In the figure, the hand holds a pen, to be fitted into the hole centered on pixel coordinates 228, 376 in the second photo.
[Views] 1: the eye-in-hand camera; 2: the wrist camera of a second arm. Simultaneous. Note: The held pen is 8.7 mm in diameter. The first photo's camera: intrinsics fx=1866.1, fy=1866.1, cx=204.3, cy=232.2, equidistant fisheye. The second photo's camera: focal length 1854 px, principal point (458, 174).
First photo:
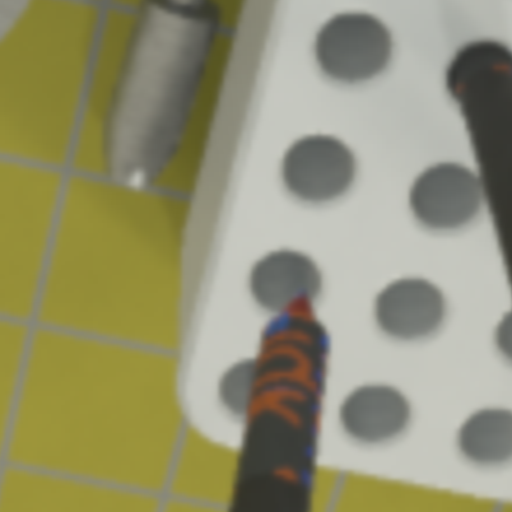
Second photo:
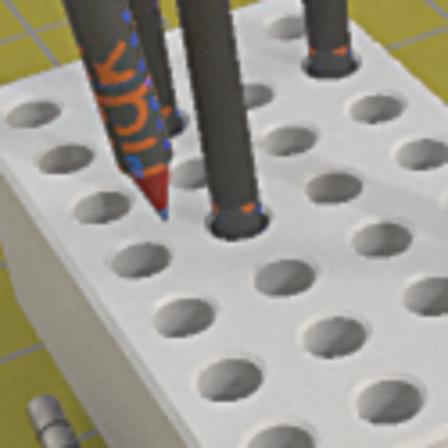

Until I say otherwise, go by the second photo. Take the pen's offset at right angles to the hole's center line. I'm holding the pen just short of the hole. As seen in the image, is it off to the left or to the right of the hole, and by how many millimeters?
To the left, 5.2 mm

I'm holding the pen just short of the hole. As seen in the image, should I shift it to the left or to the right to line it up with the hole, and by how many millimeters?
To the right, 5.2 mm

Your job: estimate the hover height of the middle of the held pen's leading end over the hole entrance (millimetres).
23.9 mm

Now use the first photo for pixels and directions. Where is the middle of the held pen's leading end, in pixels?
(302, 292)

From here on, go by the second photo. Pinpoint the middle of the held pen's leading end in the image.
(165, 219)

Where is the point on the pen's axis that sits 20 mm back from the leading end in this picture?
(132, 119)

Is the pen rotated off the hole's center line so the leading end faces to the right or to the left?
Right

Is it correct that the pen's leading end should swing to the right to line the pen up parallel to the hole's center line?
No

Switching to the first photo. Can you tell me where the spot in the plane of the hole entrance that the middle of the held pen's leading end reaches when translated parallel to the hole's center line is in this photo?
(296, 206)

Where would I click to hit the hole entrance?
(285, 285)

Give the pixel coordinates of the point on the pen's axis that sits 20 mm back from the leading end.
(290, 375)

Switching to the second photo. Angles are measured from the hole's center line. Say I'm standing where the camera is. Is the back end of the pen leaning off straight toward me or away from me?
Toward

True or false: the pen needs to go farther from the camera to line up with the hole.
False

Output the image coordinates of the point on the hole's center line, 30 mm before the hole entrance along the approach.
(202, 225)

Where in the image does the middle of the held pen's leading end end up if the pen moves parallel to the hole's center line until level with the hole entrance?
(187, 337)

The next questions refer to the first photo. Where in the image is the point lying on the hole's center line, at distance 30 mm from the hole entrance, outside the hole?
(291, 400)
